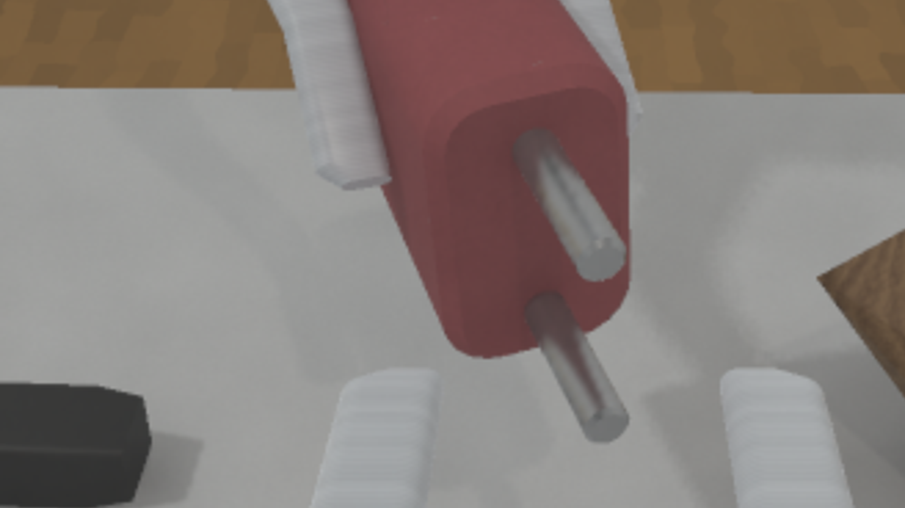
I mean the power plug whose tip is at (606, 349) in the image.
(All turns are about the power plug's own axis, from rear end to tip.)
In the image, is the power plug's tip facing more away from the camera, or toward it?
Toward

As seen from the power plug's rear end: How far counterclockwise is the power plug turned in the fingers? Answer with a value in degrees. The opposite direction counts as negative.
-4

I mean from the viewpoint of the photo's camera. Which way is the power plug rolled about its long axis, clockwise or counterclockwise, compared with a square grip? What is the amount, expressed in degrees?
Counterclockwise, 4 deg

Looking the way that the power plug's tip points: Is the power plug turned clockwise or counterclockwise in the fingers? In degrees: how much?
Clockwise, 4 deg
